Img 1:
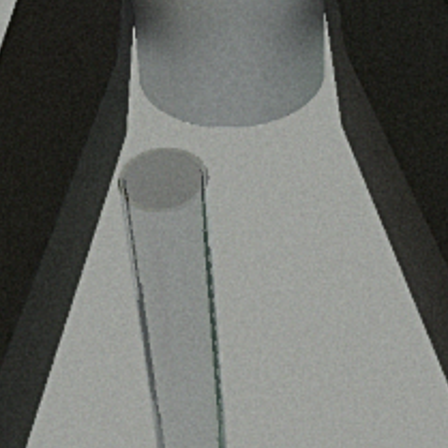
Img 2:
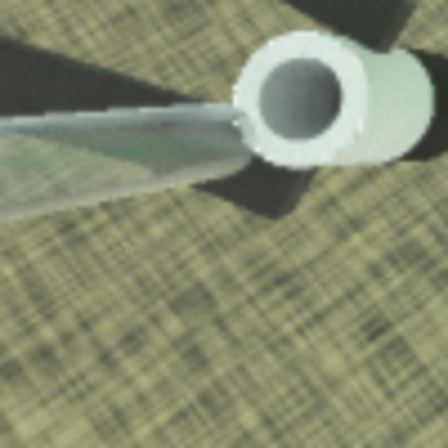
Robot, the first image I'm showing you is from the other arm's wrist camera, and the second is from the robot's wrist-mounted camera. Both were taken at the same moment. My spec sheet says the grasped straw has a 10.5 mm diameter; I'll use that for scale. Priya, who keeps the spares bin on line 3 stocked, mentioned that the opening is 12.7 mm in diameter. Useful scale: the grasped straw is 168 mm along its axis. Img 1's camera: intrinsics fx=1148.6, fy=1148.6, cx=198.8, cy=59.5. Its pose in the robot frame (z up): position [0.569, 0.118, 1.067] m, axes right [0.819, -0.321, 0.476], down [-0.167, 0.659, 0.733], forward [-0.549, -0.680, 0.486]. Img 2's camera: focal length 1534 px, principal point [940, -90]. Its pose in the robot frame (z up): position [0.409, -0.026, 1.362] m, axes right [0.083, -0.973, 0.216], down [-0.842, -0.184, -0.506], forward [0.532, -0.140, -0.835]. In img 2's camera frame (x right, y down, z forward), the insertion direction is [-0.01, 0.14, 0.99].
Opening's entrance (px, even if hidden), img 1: [231, 74]
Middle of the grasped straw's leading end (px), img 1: [163, 179]
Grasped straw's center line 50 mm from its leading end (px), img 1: [189, 423]
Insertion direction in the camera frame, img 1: [-0.05, -0.83, -0.55]
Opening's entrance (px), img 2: [300, 98]
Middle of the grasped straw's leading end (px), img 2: [218, 140]
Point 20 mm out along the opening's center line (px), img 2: [242, 95]
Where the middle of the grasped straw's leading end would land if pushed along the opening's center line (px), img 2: [256, 139]
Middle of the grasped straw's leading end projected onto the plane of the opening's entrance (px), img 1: [155, 90]
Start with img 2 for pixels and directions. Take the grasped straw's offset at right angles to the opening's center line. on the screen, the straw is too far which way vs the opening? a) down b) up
a
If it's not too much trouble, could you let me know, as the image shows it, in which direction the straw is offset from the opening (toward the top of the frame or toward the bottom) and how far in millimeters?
Toward the bottom of the frame, 6 mm
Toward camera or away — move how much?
6 mm toward the camera.
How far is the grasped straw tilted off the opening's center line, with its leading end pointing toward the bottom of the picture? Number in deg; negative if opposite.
-2
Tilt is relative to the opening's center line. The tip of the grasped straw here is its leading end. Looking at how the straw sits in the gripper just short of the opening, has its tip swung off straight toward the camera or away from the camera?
Its tip has swung 6° away from the camera.
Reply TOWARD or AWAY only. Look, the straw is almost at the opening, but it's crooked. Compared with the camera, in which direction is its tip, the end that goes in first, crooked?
AWAY
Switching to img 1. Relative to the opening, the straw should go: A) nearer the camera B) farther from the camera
B
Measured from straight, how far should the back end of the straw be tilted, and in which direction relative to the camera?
6°, toward the camera
